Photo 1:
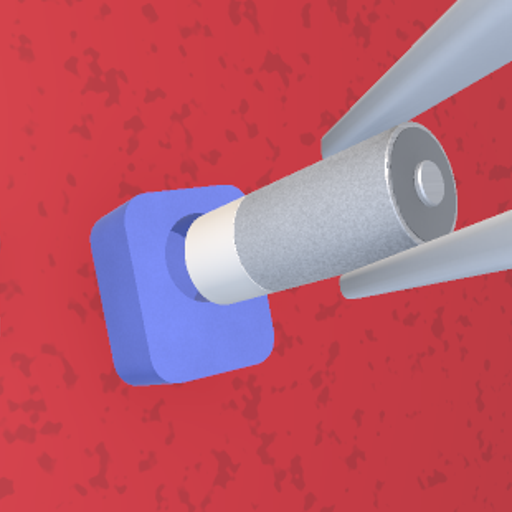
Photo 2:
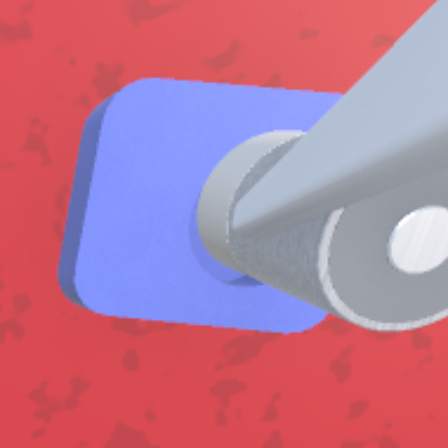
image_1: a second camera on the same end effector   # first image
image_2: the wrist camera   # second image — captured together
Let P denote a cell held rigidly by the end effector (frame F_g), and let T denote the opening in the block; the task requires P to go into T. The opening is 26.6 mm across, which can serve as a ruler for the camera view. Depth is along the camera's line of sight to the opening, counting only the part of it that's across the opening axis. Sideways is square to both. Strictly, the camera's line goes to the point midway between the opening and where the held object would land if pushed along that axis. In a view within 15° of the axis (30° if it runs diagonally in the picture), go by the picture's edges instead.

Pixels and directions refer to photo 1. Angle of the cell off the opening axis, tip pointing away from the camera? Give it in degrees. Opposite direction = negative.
-8
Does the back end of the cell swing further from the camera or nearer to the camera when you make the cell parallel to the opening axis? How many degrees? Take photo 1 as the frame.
Nearer, 8°
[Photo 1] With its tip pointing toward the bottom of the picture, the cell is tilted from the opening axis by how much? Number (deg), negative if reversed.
0
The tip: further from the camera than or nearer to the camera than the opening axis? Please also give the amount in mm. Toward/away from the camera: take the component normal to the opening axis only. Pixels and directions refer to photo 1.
Nearer, 3 mm
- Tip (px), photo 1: (217, 259)
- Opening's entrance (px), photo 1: (202, 257)
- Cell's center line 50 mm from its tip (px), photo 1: (425, 185)
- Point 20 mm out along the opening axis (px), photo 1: (256, 237)
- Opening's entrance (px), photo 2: (255, 221)
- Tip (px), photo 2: (265, 203)
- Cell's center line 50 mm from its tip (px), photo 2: (419, 239)
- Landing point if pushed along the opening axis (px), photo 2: (246, 205)
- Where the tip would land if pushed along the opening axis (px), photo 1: (196, 267)
